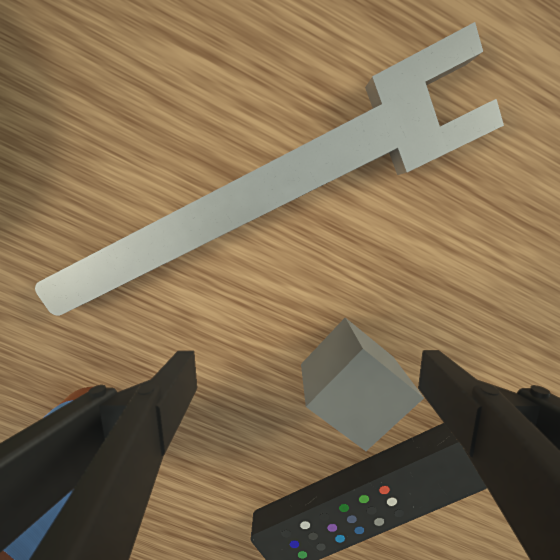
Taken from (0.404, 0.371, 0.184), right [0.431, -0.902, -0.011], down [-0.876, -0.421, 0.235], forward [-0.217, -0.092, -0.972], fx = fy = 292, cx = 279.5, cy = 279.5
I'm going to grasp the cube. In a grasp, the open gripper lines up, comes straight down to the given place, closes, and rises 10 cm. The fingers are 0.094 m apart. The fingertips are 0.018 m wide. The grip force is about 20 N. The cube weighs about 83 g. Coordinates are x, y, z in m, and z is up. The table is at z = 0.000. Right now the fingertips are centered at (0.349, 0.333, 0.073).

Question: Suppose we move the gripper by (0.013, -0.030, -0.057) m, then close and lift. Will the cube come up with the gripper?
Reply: No

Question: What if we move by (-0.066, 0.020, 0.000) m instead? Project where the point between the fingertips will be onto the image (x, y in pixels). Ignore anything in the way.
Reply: (205, 469)
